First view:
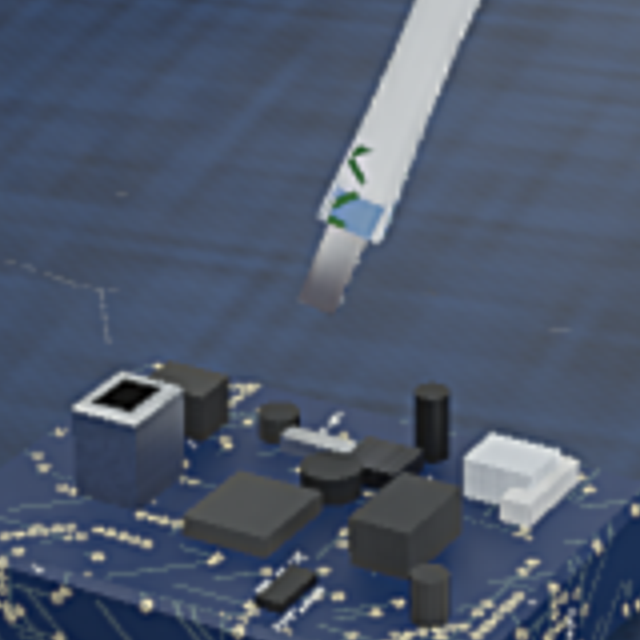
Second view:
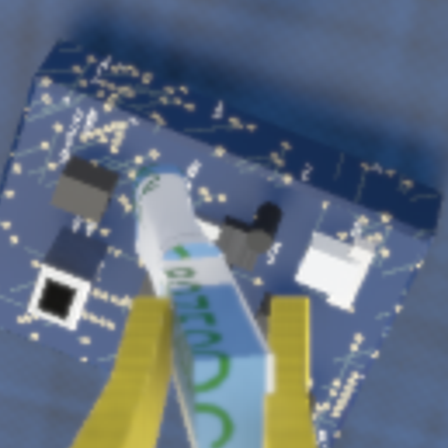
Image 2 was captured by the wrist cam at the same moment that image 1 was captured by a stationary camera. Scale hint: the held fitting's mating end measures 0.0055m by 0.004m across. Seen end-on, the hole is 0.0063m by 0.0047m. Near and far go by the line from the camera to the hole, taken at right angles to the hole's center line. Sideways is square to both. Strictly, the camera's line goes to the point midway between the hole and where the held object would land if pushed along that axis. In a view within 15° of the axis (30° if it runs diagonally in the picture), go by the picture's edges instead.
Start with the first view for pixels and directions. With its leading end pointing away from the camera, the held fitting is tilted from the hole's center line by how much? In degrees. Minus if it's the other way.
-15

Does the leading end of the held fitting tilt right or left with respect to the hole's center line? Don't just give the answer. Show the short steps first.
Leading end at (317, 305)
30 mm back along its center line: (434, 31)
If it were straight, that would be at (315, 29)
The difference has a component of 122.1 px right
At about 10.12 px/mm, that's 122.1 / 10.12 = 12.1 mm
Its tail end leans asin(12.1 / 30) = 24° that way, so its leading end points left
Answer: left

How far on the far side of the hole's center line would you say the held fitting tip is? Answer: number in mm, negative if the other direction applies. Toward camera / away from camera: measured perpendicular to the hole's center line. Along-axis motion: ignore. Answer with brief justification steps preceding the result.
The first view: leading end at (317, 305), hole at (127, 395)
The second view: leading end at (154, 196), hole at (56, 299)
Let g be the gap along the axis, d the offset away from the first view's camera, and s the offset to the right in the first view
s ≈ 19.2 mm
In the first view it looks 8.5 mm out along the axis: 0.89 g + 0.45 d - 0.01 s = 8.5
In the second view it looks -17.5 mm out along the axis: 0.66 g - 0.59 d - 0.47 s = -17.5
Solving: g = 1.6 mm, d = 16.2 mm
Answer: 16.2

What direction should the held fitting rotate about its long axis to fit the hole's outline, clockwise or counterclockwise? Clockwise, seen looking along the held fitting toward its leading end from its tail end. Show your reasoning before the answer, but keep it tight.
Across its leading end, its midline runs from (299, 297) to (335, 312)
Matched to the hole, that would run from (301, 296) to (333, 313)
So it's rolled about 21° counterclockwise
Answer: clockwise
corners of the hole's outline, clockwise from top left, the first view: (90, 402), (124, 377), (164, 387), (130, 413)
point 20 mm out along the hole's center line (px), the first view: (120, 209)
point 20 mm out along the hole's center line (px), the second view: (8, 391)
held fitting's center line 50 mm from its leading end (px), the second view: (198, 314)
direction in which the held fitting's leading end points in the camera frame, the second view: [-0.21, -0.13, 0.97]
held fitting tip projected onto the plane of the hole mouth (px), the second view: (157, 189)
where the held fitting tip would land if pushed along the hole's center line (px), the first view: (317, 318)

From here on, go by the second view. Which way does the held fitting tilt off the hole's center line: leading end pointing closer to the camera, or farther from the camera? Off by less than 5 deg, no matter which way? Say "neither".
farther

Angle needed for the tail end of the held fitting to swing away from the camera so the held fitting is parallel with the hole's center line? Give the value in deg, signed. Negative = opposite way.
26
